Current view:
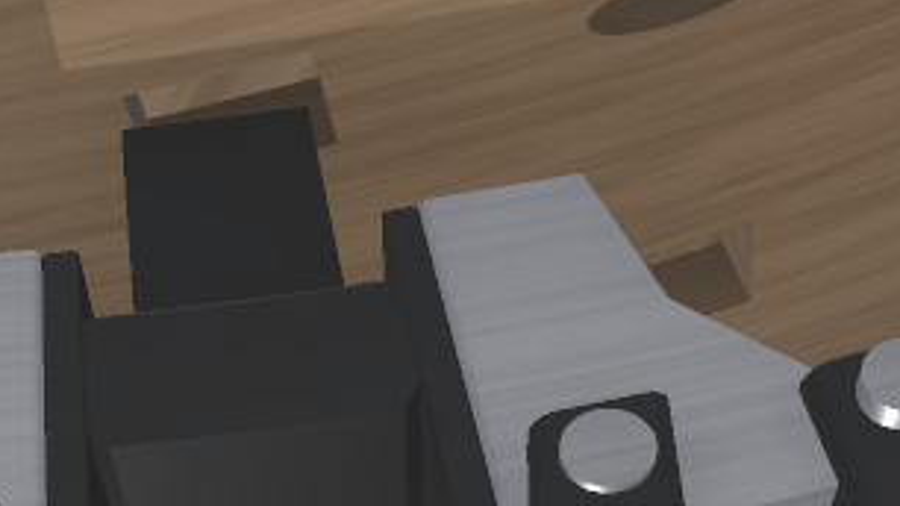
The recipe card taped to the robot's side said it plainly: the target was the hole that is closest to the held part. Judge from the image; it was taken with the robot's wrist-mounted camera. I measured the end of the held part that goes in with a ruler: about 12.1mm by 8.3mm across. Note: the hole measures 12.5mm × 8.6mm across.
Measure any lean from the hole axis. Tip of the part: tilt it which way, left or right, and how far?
2° to the left
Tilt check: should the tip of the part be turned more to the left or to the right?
left
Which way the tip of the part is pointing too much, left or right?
It points too much to the right.
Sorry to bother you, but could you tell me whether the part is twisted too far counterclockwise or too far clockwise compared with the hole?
Clockwise
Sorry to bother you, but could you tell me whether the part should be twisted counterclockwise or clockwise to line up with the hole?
Counterclockwise
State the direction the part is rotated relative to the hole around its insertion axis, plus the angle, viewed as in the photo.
clockwise, 7°
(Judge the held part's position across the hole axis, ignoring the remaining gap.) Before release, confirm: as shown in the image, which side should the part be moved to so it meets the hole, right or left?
Right
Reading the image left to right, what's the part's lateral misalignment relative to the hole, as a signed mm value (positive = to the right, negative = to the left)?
-1.3 mm
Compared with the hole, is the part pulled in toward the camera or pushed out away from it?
Pushed out
